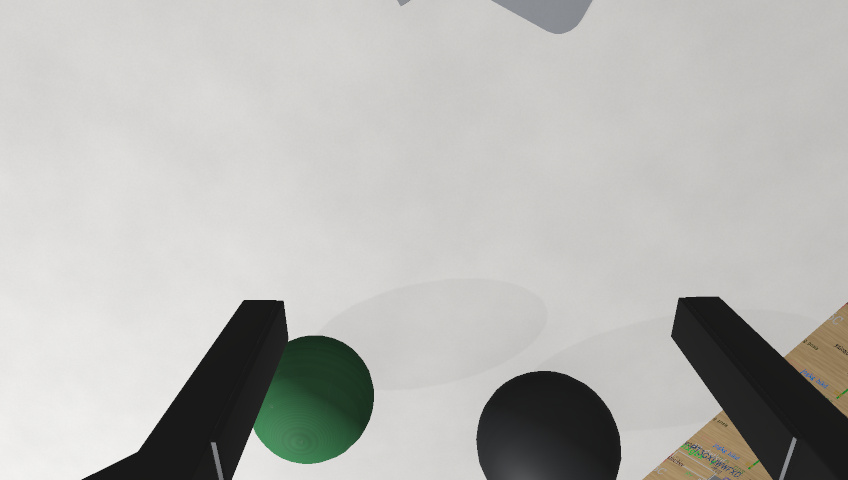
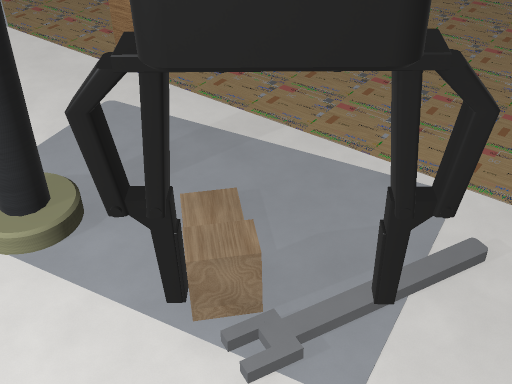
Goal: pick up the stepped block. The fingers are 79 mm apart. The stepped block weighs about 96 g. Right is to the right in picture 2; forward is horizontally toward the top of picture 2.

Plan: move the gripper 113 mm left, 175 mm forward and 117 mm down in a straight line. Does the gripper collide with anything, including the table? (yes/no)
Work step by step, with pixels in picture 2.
Path of the gripper's tip: (279, 295) to (125, 239)
Height above the table: 138 mm to 21 mm
After 167 mm, a finger hits the stepped block at (216, 245).
Answer: yes
